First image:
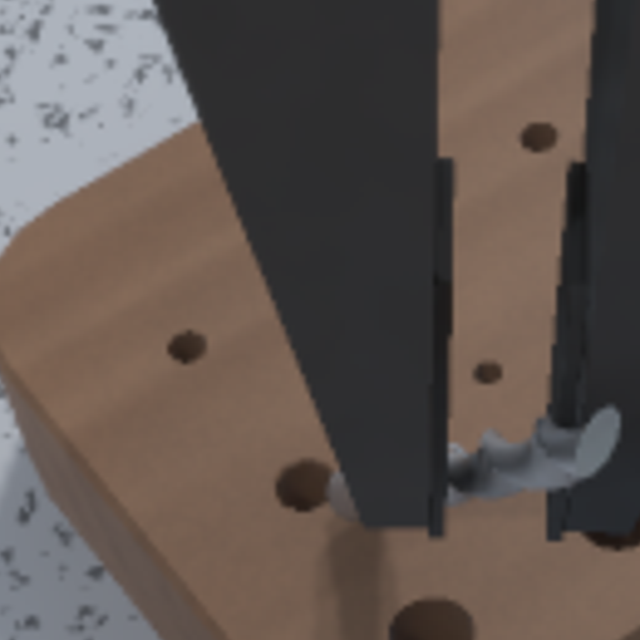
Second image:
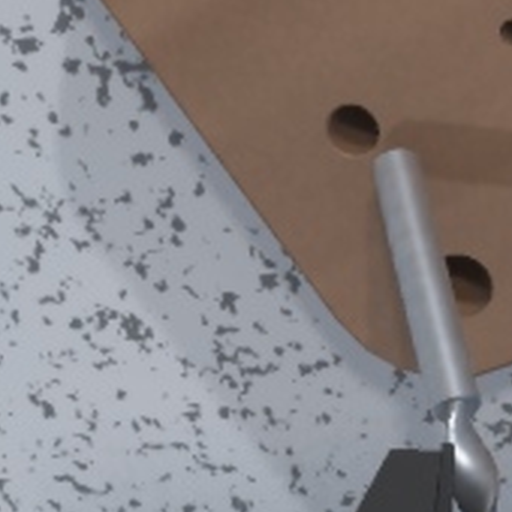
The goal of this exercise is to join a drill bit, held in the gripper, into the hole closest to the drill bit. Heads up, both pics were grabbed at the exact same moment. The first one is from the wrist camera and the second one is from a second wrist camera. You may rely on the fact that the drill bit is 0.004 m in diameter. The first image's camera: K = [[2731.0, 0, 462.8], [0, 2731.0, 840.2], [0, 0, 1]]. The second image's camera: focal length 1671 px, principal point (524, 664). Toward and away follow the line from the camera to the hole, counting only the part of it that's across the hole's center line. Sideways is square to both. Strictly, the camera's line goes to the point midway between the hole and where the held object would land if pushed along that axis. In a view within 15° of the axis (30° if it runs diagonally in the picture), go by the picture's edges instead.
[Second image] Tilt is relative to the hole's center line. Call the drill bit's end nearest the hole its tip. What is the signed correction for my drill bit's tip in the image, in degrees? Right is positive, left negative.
33°

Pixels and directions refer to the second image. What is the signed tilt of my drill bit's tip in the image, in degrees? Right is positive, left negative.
-33°

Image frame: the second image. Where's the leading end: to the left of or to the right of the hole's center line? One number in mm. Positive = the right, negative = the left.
+4.0

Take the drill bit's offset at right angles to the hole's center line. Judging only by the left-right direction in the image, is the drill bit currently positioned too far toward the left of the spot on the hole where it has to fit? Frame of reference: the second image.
No

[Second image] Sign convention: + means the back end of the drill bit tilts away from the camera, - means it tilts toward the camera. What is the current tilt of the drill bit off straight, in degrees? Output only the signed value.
+22

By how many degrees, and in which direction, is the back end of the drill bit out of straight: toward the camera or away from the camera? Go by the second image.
22°, away from the camera
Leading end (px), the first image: (354, 493)
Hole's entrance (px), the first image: (305, 485)
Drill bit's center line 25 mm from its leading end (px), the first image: (453, 472)
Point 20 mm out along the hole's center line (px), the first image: (260, 298)
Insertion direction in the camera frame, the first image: [0.09, 0.48, 0.87]
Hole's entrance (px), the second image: (352, 131)
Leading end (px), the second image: (394, 160)
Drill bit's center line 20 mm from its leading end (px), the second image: (448, 376)
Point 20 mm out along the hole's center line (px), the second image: (297, 235)
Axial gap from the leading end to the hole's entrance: 1.1 mm
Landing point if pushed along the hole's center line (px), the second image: (396, 155)
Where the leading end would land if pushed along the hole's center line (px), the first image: (356, 502)

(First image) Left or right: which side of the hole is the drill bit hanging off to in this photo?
right
